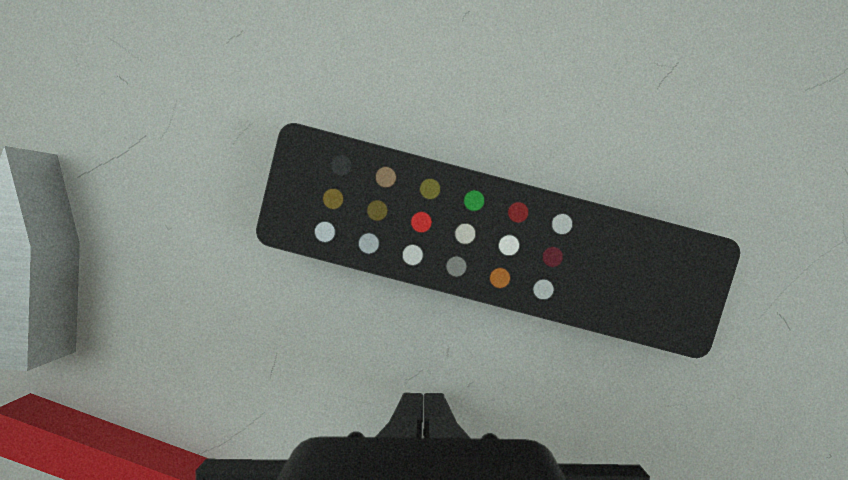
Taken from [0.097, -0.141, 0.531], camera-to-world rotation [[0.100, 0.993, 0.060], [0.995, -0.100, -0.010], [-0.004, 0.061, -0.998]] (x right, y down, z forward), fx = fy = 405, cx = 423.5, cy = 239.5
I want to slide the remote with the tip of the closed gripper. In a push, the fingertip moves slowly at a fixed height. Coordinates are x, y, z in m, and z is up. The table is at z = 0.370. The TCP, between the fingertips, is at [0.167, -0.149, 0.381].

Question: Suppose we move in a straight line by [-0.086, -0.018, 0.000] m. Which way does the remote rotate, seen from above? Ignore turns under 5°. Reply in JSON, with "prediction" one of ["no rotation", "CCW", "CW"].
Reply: {"prediction": "CW"}

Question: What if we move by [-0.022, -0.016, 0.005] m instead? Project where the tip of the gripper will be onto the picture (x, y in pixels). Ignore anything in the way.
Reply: [373, 354]

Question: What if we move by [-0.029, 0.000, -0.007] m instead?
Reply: [416, 322]
